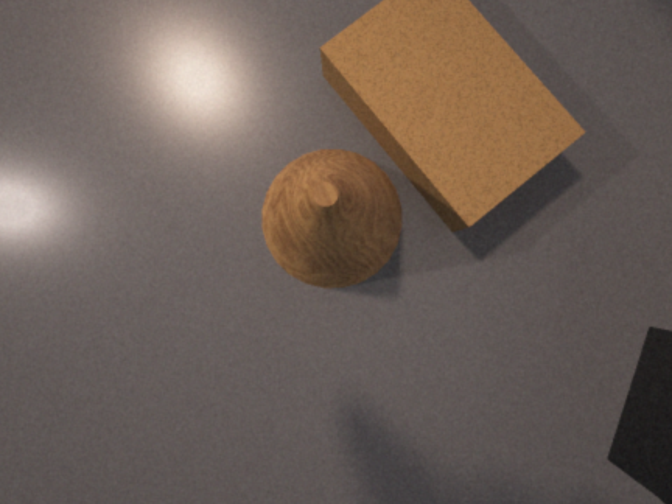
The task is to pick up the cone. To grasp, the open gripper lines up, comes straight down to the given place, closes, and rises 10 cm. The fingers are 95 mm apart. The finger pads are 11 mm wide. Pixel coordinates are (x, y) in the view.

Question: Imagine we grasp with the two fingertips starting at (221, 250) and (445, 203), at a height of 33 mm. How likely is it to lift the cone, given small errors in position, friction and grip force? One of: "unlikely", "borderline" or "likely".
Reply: borderline
